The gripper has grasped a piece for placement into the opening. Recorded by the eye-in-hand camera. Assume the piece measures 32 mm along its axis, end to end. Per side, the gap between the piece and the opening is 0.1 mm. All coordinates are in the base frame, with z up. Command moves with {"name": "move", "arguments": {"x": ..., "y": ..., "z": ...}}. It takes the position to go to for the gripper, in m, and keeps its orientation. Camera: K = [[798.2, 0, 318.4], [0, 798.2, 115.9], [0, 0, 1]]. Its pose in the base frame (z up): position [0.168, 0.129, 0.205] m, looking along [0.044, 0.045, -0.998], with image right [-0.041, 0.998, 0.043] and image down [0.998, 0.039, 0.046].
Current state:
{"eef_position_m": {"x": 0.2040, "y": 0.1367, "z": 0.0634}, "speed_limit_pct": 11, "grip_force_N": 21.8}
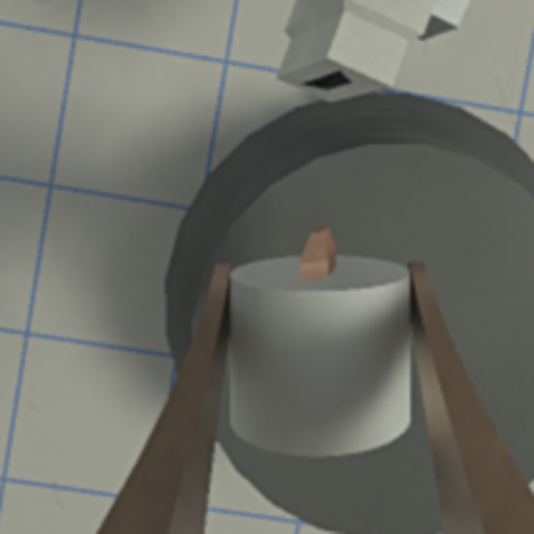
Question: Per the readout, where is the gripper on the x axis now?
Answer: 0.2040
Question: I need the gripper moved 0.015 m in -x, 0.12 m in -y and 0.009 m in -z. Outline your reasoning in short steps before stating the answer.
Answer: Now at {"x": 0.2040, "y": 0.1367, "z": 0.0634}
Move by {"x": -0.0150, "y": -0.1200, "z": -0.0090}
x: 0.2040 - 0.0150 = 0.1890
y: 0.1367 - 0.1200 = 0.0167
z: 0.0634 - 0.0090 = 0.0544
Final answer: {"name": "move", "arguments": {"x": 0.1890, "y": 0.0167, "z": 0.0544}}
